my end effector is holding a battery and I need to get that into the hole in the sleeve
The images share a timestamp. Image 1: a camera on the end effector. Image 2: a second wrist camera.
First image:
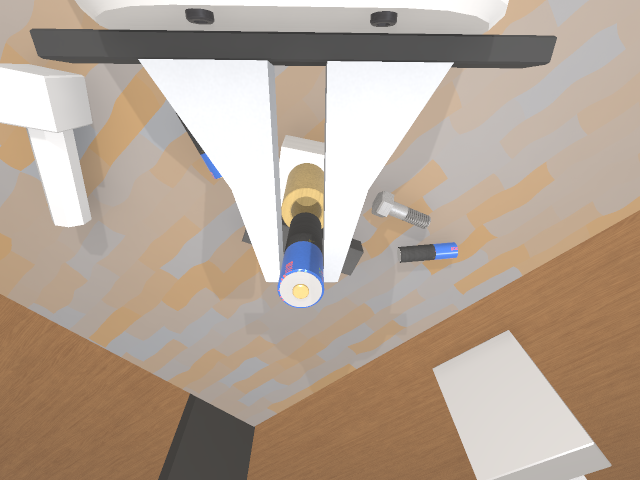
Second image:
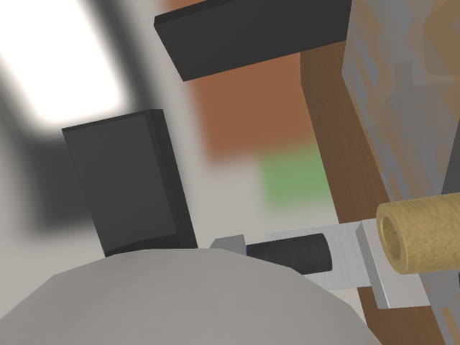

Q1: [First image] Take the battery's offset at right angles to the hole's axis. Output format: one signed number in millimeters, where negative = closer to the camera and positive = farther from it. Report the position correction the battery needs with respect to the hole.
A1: 4
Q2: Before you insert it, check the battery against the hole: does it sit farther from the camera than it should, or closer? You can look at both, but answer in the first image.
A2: Closer
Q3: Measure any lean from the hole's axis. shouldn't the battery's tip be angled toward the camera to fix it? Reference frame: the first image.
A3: yes
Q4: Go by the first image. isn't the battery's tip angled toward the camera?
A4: no
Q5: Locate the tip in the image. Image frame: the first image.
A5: [305, 226]
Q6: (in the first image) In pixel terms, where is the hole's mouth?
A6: [306, 212]
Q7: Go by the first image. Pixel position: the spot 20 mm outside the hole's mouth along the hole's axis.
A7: [305, 229]
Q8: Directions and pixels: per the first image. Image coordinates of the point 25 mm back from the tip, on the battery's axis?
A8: [303, 252]
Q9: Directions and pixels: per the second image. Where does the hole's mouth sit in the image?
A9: [389, 237]
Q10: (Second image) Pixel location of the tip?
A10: [326, 251]
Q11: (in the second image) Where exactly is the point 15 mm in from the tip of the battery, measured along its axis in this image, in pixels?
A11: [288, 257]
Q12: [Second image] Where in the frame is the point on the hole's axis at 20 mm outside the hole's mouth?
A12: [335, 244]
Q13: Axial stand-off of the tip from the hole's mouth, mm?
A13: 24 mm
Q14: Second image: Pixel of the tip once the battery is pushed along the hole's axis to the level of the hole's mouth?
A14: [394, 243]
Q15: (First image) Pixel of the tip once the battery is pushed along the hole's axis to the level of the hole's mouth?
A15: [306, 205]
